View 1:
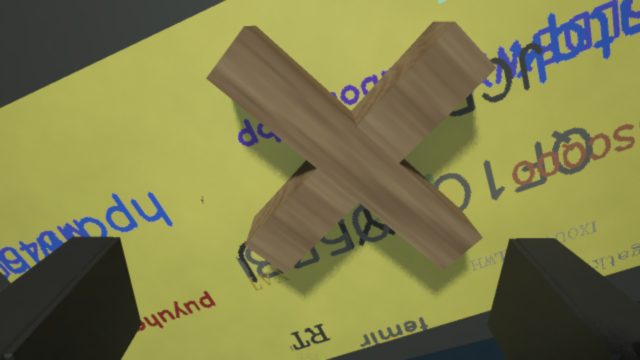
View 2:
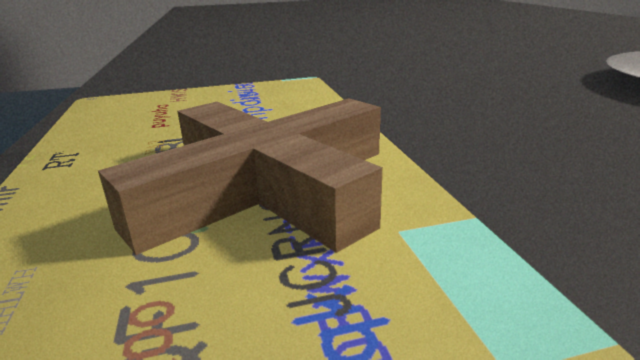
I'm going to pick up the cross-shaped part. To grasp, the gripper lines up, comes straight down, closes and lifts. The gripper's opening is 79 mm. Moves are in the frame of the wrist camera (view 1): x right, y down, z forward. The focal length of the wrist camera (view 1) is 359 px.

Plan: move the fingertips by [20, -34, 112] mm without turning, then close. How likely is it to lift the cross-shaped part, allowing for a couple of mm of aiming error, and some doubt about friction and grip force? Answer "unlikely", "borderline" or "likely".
likely

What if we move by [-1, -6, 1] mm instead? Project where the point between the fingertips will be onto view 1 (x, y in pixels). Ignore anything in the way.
[312, 255]

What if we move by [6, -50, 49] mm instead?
[333, 100]
